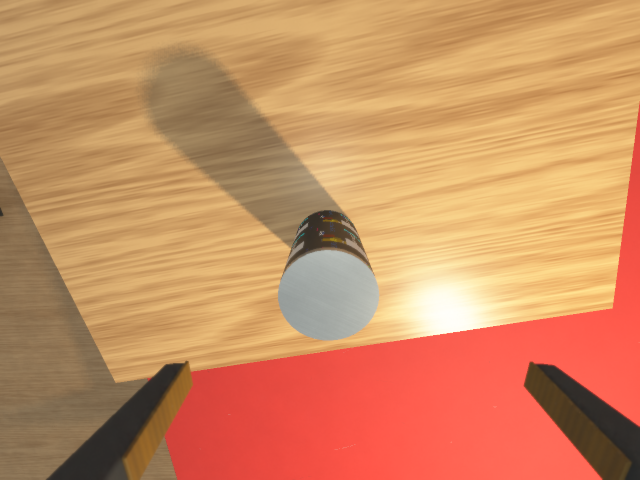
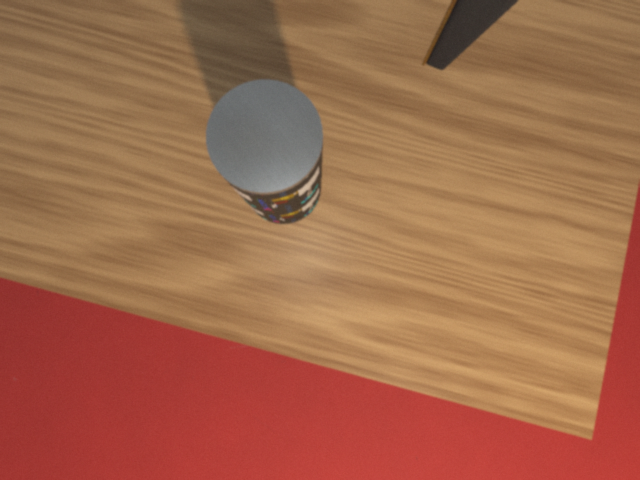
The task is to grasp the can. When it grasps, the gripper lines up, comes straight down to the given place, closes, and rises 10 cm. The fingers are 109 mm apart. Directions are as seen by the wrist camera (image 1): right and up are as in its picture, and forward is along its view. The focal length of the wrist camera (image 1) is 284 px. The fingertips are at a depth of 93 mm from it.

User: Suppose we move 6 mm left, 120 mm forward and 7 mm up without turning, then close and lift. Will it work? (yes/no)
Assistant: yes
